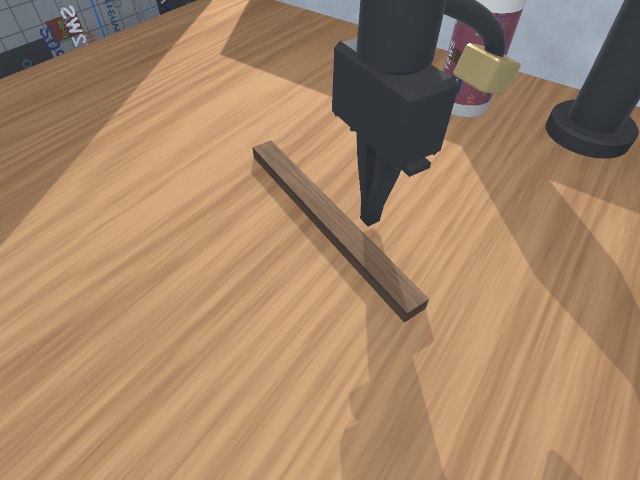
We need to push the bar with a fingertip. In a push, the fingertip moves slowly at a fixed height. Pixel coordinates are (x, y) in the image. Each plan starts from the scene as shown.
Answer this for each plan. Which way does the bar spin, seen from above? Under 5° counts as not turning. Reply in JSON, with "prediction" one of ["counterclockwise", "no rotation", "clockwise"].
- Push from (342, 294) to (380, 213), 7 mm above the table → {"prediction": "counterclockwise"}
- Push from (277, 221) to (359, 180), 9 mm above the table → {"prediction": "clockwise"}
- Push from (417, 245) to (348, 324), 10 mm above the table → {"prediction": "clockwise"}
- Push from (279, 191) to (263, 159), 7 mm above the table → {"prediction": "no rotation"}
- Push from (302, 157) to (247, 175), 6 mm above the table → {"prediction": "counterclockwise"}
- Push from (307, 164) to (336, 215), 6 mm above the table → {"prediction": "no rotation"}
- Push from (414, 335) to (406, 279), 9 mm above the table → {"prediction": "counterclockwise"}
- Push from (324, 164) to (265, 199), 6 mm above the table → {"prediction": "counterclockwise"}
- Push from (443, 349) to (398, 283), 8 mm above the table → {"prediction": "no rotation"}
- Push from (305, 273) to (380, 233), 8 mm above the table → {"prediction": "counterclockwise"}
